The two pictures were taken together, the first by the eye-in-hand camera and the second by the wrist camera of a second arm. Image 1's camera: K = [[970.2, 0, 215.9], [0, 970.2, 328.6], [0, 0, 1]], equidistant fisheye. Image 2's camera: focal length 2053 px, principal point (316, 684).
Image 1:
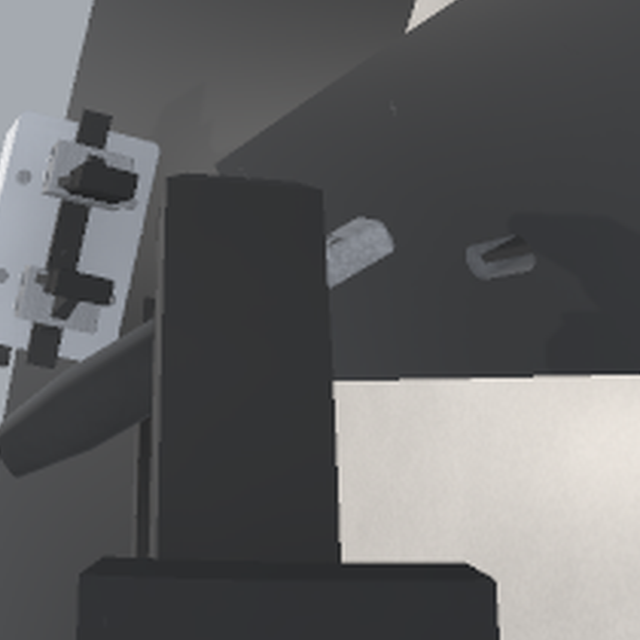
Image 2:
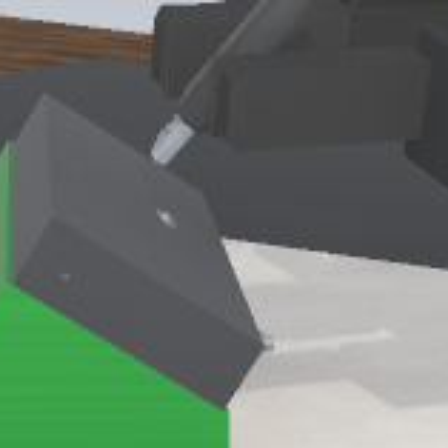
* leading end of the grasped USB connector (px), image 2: (161, 150)
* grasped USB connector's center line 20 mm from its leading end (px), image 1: (141, 370)

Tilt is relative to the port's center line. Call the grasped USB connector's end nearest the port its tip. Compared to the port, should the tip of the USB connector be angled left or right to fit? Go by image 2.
Right.

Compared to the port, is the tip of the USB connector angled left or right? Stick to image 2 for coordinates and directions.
Left.
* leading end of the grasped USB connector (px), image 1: (377, 231)
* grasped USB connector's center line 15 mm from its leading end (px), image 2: (234, 67)
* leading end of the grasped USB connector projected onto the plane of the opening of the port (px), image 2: (131, 199)

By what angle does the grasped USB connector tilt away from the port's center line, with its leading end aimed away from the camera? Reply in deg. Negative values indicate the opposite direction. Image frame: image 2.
18

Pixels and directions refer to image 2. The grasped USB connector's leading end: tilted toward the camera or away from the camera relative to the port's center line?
away

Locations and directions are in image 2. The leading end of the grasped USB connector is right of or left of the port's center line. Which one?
left

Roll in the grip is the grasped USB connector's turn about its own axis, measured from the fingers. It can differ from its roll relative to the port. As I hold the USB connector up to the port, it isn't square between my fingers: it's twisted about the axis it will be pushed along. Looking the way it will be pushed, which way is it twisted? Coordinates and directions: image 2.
Clockwise

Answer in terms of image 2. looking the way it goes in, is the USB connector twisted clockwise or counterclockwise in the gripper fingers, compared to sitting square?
clockwise
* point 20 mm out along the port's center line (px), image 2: (247, 87)

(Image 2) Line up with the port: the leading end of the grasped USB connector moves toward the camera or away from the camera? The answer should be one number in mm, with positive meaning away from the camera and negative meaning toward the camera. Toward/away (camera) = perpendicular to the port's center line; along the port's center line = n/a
3.1
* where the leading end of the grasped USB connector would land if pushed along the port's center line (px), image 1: (454, 195)
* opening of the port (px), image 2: (166, 218)
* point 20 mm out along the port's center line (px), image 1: (277, 374)
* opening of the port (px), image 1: (498, 258)

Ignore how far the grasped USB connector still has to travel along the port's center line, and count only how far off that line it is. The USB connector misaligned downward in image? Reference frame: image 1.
No

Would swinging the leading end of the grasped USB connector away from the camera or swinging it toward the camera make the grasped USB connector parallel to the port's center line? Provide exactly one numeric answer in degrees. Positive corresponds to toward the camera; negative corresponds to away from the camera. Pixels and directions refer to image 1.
-19

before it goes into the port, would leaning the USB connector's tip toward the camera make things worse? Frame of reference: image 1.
yes
